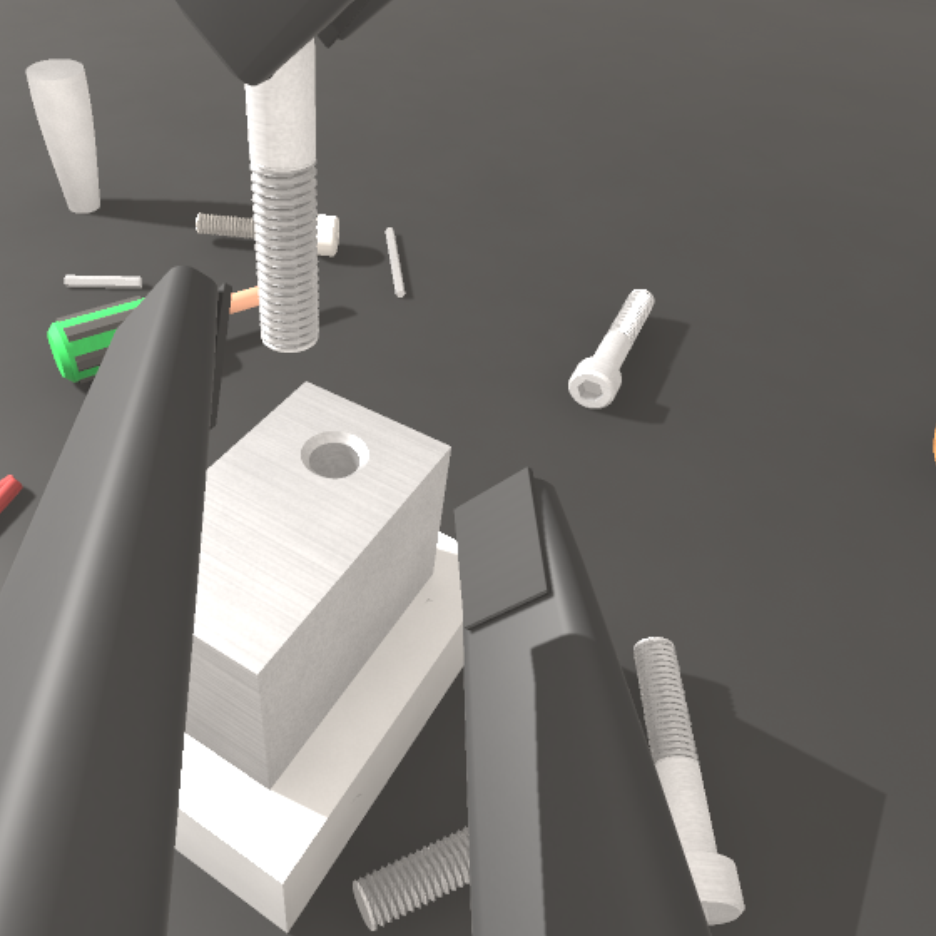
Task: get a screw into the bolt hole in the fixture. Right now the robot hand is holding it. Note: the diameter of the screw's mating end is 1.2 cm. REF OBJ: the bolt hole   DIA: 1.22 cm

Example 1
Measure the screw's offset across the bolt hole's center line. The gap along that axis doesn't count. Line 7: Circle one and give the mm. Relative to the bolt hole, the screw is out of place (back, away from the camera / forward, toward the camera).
Forward, toward the camera, 3.2 mm
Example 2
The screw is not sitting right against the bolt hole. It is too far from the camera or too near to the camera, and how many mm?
Too near to the camera, by 3.2 mm.
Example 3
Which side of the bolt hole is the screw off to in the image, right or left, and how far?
Left, 9.5 mm
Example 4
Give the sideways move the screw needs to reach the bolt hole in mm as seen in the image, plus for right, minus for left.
+9.5 mm
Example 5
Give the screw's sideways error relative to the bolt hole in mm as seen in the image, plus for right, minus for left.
-9.5 mm
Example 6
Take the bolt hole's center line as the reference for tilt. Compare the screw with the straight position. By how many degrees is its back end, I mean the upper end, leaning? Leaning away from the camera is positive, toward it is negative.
+4°
